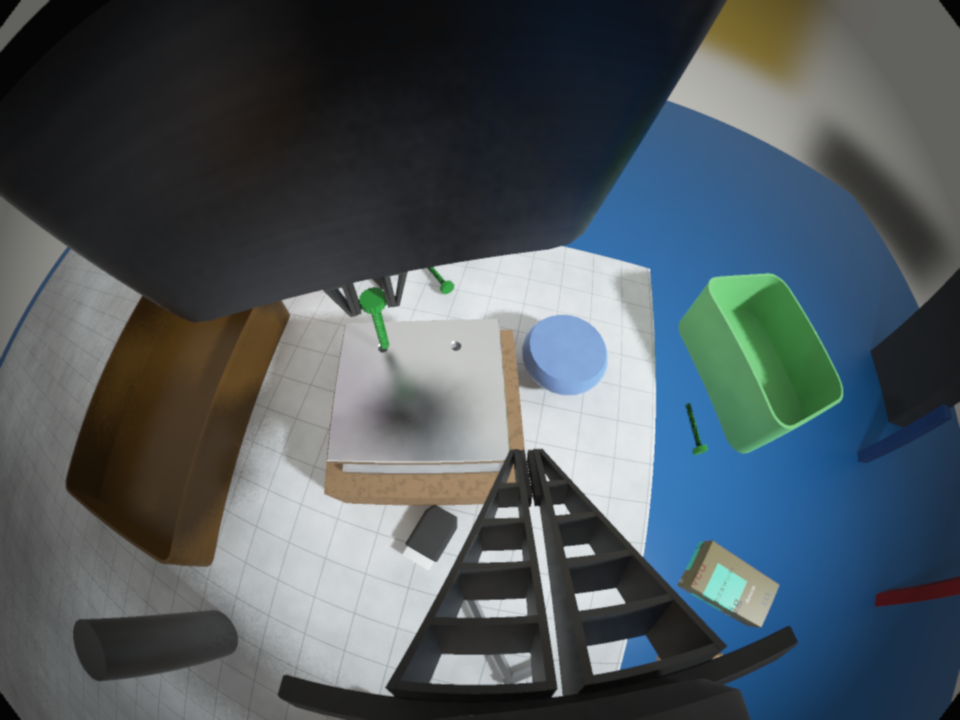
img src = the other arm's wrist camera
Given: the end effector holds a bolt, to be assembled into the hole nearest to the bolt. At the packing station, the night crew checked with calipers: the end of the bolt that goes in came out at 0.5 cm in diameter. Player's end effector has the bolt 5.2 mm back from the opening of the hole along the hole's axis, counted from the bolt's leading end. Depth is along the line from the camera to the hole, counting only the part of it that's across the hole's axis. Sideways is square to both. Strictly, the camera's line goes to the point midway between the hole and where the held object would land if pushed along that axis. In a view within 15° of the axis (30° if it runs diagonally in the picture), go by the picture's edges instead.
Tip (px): [385, 345]
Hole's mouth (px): [382, 347]
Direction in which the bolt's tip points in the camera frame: [-0.08, 0.49, 0.87]
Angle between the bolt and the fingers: 9.4°
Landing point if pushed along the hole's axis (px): [386, 350]
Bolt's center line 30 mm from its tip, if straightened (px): [372, 310]

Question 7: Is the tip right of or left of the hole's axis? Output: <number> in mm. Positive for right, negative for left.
1.6

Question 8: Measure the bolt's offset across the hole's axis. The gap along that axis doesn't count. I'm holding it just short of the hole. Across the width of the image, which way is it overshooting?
To the right.

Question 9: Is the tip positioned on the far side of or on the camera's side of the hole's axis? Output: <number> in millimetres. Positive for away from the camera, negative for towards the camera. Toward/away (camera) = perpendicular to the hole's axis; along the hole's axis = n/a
-2.5

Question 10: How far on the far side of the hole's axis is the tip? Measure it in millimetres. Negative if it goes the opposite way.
-2.5

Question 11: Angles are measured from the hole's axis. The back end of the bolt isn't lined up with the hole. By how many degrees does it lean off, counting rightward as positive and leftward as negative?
+2.5°

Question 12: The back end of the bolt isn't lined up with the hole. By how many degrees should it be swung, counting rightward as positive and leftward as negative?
-2.5°
